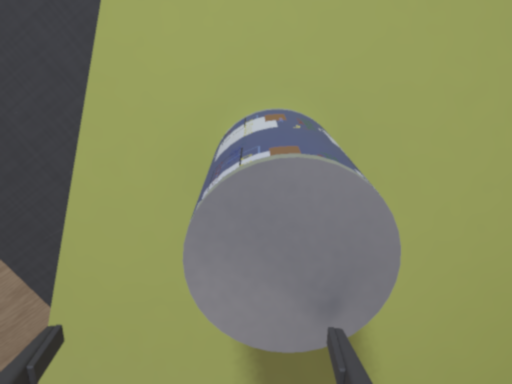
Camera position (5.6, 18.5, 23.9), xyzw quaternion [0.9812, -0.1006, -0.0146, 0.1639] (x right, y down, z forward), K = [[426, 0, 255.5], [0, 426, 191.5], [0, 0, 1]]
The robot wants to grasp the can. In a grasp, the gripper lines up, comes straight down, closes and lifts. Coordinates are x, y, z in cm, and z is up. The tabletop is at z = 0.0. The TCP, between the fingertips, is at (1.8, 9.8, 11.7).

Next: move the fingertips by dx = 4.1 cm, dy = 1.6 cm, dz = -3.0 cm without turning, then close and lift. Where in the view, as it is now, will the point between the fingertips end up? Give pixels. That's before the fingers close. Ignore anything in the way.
(296, 232)

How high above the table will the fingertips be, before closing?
8.7 cm

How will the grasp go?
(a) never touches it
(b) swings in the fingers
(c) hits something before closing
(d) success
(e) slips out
d
